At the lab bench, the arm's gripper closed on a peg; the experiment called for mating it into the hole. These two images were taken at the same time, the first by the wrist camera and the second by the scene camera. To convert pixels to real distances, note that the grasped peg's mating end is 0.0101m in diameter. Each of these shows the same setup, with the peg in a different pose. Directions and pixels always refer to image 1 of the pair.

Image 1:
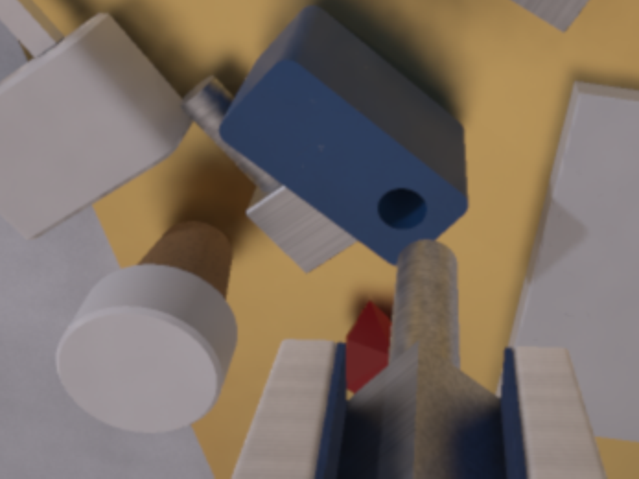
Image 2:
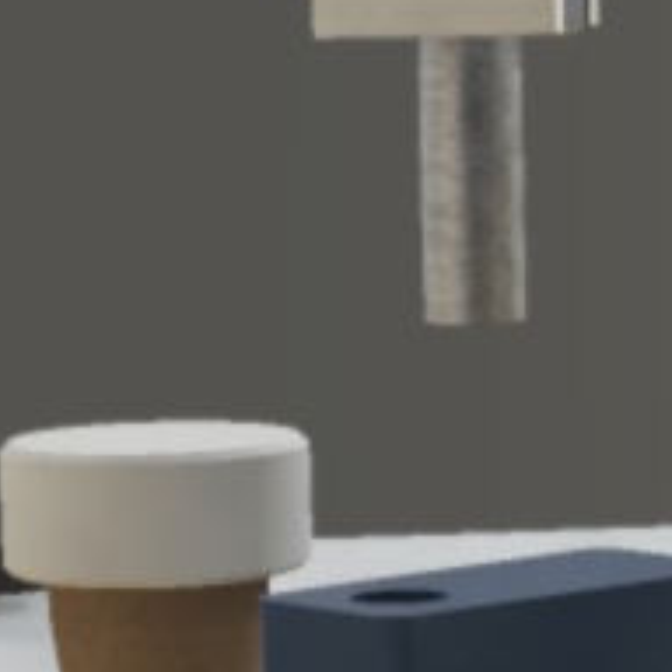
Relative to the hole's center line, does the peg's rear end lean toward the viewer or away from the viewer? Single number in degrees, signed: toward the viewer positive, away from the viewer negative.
0
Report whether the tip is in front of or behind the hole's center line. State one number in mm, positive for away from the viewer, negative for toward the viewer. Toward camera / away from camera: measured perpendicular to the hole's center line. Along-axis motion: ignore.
-9.5
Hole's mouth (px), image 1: (402, 209)
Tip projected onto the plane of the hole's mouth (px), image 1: (430, 171)

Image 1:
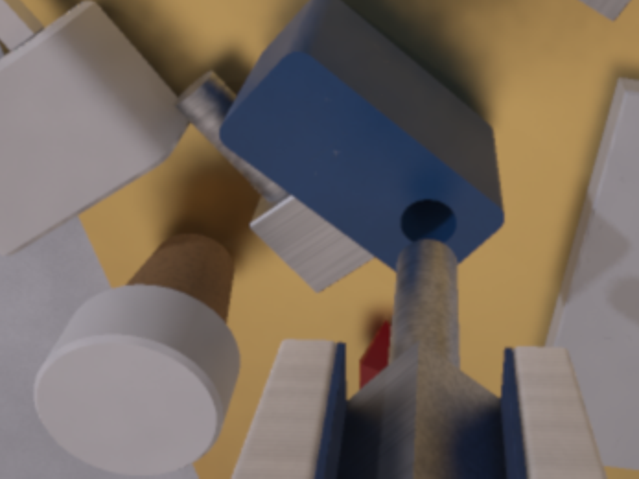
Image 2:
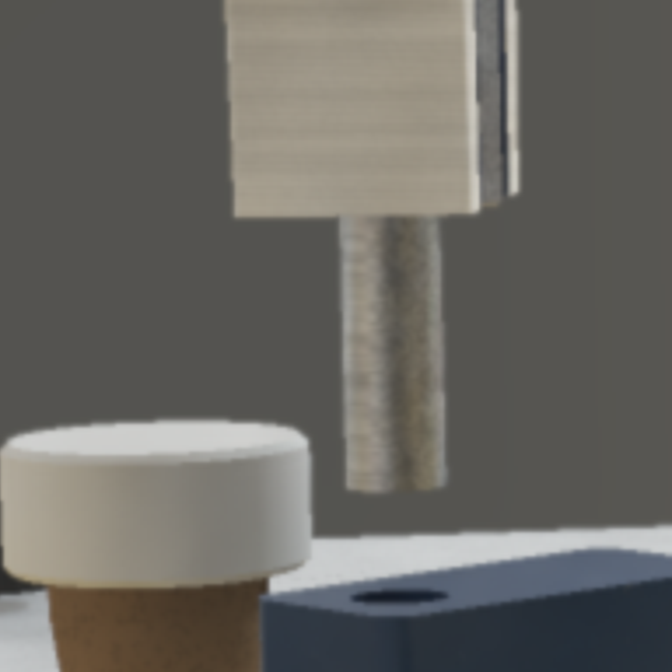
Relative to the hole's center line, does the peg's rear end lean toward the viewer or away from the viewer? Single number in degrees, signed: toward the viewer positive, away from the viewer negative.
0
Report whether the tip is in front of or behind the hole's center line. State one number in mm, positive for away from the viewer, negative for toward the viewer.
0.0
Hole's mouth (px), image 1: (428, 223)
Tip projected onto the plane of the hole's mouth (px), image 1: (428, 223)

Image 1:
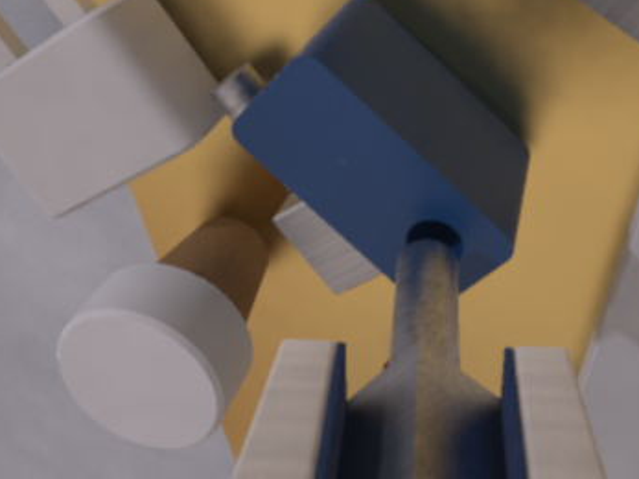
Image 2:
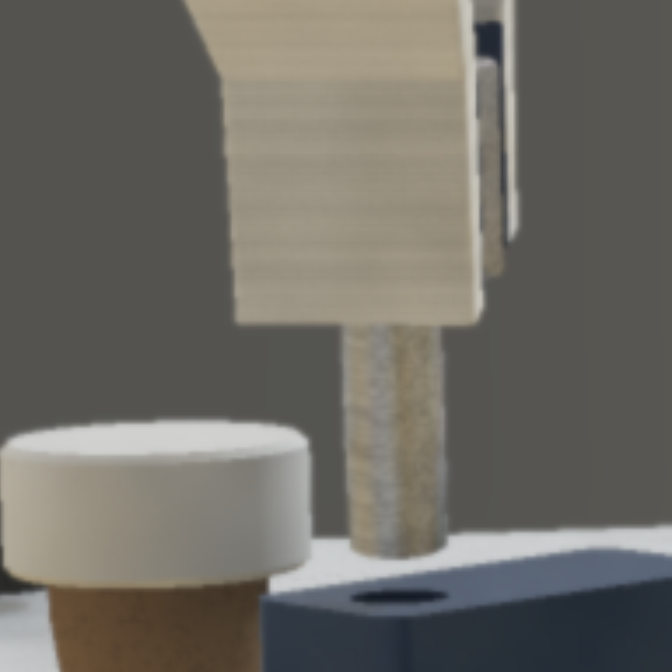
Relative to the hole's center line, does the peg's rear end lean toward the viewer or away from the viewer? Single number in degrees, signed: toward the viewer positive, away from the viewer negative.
4
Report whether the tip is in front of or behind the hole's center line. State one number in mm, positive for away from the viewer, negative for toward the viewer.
-0.1
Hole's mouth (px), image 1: (434, 244)
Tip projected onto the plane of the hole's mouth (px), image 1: (434, 244)
